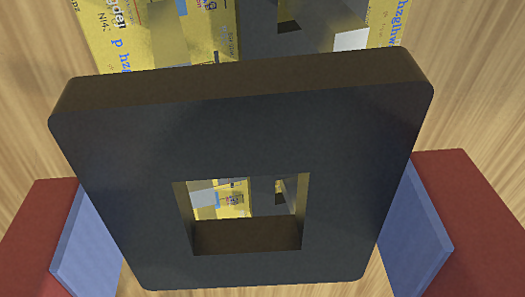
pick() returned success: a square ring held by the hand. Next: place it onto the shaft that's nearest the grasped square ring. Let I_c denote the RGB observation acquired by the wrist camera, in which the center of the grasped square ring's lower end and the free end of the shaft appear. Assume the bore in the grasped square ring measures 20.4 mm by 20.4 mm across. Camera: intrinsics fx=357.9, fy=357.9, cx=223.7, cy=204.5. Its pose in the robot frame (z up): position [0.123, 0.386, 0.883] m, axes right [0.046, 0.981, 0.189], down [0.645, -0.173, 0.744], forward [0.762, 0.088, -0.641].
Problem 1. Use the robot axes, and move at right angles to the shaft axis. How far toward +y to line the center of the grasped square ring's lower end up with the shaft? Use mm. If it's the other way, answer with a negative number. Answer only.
-8.0
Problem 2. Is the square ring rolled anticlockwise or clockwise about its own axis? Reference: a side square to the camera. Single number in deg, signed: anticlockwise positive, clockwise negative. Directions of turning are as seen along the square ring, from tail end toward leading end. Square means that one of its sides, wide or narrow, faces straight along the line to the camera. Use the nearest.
2
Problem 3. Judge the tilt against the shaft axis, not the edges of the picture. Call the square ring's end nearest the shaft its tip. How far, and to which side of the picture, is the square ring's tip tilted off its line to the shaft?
11° to the right
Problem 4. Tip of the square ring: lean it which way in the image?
Left
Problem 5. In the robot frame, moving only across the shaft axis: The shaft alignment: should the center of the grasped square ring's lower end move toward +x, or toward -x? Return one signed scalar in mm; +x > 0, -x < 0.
4.8
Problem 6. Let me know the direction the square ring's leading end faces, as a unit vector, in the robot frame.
[0.00, 0.19, -0.98]
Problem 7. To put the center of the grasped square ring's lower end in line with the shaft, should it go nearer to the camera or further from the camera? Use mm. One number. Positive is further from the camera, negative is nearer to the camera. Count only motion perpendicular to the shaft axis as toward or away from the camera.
3.8
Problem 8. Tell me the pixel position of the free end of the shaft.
[176, 81]
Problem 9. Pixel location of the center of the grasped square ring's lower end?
[241, 182]
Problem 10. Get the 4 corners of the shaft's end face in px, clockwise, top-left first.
[155, 68], [191, 61], [196, 93], [163, 100]
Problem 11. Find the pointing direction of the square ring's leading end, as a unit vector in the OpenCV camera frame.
[0.00, -0.76, 0.65]
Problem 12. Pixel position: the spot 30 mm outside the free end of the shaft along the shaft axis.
[190, 152]
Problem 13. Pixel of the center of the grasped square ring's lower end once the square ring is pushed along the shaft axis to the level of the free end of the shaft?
[203, 61]
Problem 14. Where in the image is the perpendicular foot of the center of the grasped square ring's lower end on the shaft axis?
[201, 206]
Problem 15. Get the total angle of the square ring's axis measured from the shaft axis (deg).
11
